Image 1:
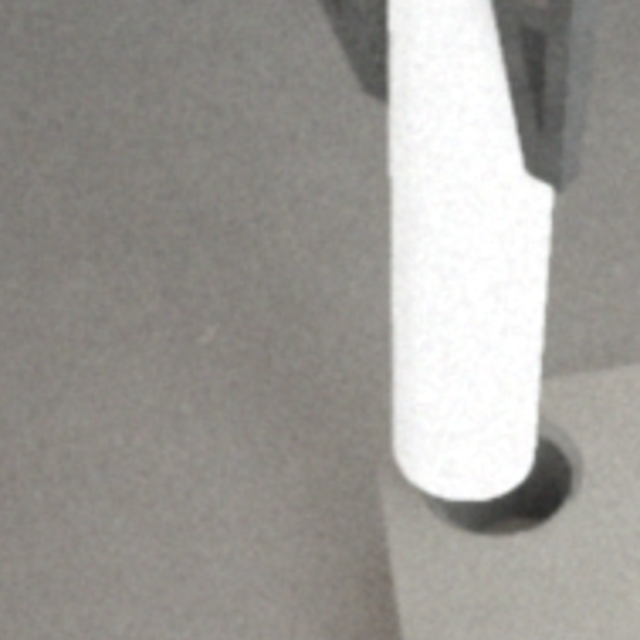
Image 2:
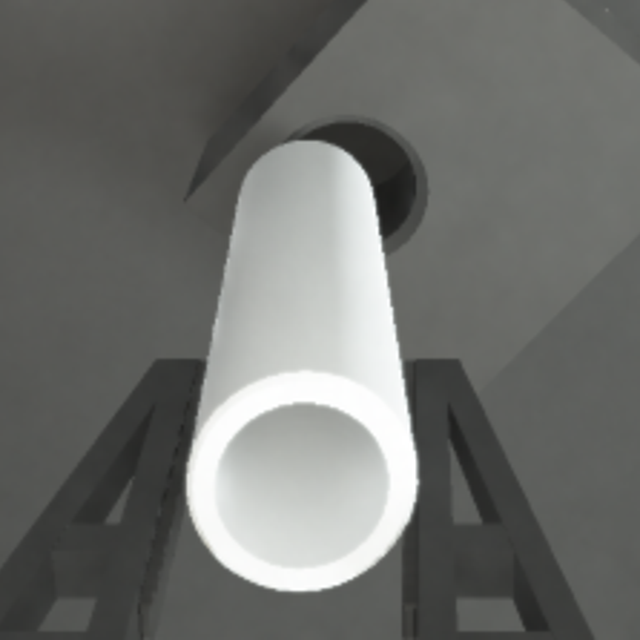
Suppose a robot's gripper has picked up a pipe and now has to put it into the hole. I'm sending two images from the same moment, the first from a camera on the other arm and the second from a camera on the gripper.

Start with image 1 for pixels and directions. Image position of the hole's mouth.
(501, 473)
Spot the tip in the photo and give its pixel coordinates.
(463, 449)
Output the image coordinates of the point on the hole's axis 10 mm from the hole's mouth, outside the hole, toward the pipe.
(494, 431)
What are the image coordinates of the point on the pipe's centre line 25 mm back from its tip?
(467, 330)
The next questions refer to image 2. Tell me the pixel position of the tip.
(306, 206)
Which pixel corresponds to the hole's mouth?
(346, 191)
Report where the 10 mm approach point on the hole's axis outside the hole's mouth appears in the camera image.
(343, 218)
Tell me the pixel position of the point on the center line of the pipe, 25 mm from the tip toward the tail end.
(305, 258)
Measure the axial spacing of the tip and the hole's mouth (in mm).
3
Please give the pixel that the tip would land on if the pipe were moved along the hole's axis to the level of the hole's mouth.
(307, 198)
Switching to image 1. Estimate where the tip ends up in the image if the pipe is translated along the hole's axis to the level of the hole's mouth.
(466, 460)
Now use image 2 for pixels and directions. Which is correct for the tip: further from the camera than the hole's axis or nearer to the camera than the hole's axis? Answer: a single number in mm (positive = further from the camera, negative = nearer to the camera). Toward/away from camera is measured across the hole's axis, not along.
2
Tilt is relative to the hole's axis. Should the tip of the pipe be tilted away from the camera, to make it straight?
No
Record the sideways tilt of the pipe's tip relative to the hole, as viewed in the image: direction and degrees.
Left, 3°
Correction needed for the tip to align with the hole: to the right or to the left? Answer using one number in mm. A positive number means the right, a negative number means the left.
6
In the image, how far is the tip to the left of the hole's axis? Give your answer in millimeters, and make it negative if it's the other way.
6
